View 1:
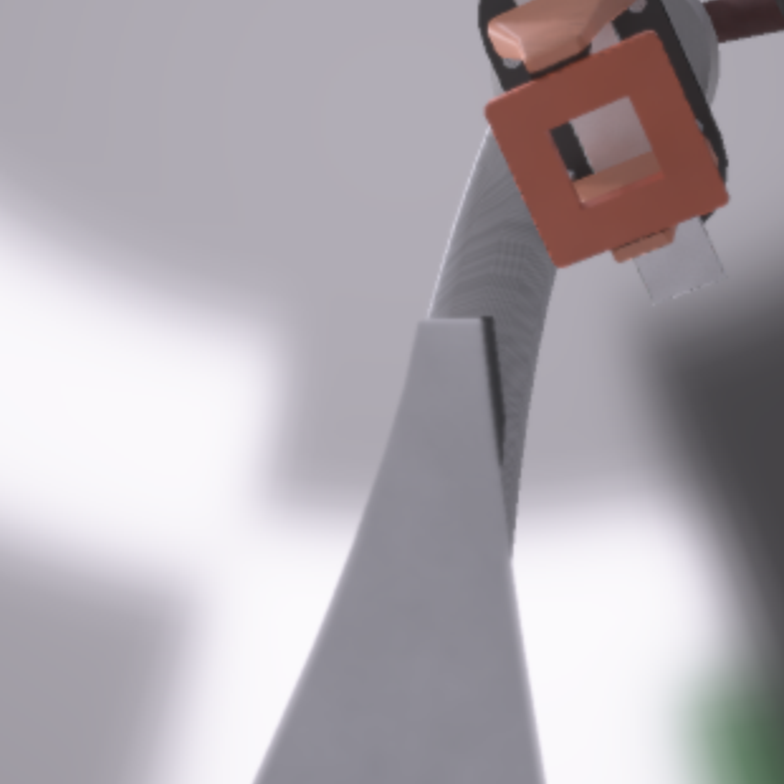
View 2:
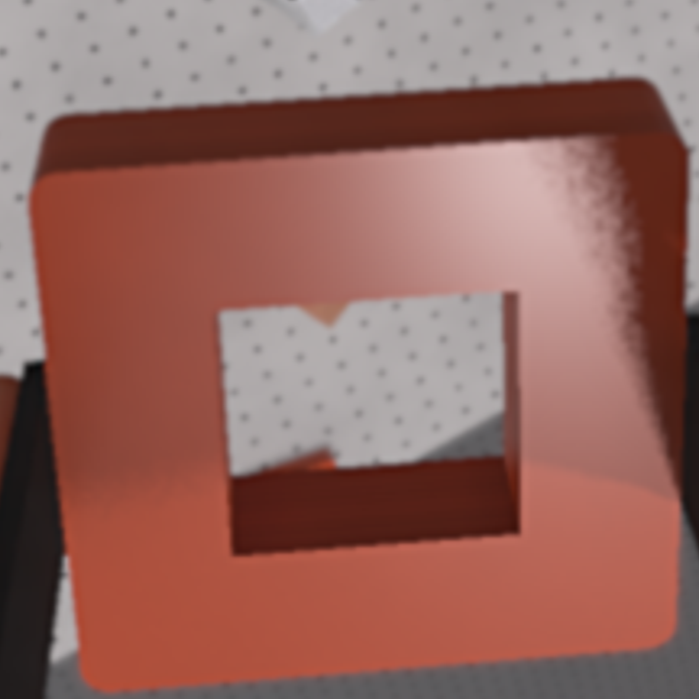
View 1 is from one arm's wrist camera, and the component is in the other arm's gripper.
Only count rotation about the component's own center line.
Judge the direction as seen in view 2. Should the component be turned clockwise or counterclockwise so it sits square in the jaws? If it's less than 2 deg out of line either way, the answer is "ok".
ok
